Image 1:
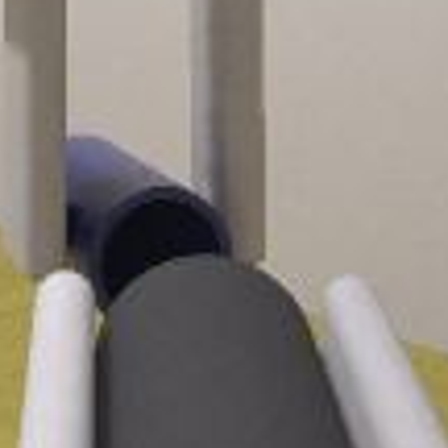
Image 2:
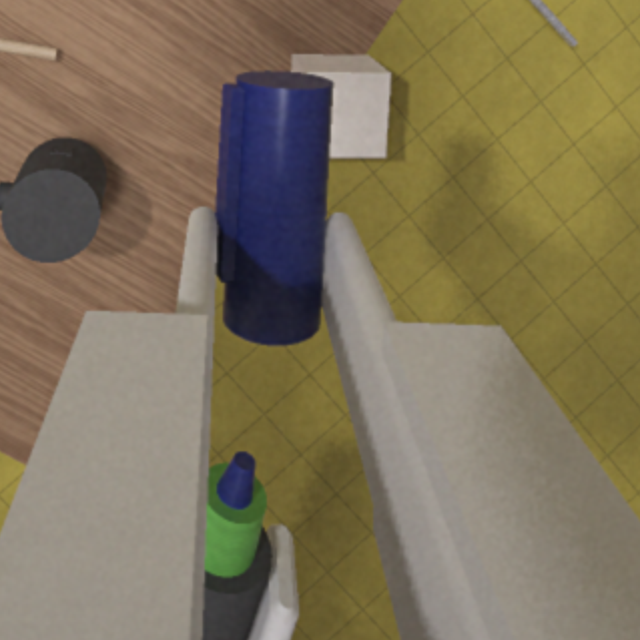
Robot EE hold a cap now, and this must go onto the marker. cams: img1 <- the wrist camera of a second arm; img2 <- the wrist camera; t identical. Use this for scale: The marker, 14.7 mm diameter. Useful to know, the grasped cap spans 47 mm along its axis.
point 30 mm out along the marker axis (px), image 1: [179, 213]
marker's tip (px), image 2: [244, 460]
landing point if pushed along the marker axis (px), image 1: [171, 345]
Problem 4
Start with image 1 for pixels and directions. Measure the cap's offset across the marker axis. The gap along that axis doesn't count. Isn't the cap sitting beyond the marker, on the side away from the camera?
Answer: Yes
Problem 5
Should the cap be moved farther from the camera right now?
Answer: No
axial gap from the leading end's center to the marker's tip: 25.7 mm
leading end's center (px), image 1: [162, 264]
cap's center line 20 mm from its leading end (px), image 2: [277, 217]
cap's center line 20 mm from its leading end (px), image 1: [122, 232]
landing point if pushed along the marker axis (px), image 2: [233, 436]
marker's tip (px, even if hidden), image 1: [193, 299]
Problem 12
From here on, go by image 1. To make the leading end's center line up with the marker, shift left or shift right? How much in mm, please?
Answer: right, 3.1 mm
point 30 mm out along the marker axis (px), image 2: [291, 319]
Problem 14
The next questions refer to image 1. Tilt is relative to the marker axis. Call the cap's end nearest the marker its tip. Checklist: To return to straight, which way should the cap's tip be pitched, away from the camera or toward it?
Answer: The tip should be pitched 5° away from the camera.
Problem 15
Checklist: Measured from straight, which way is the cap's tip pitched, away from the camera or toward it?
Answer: The tip is pitched 5° toward the camera.
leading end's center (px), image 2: [271, 320]
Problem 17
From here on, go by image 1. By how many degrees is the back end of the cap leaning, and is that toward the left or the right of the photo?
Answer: 14°, toward the left.
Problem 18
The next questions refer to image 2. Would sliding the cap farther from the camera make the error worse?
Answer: Yes
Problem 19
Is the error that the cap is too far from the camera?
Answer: Yes
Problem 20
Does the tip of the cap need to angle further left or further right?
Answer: Further left
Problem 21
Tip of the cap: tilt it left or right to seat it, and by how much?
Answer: Left by 15°
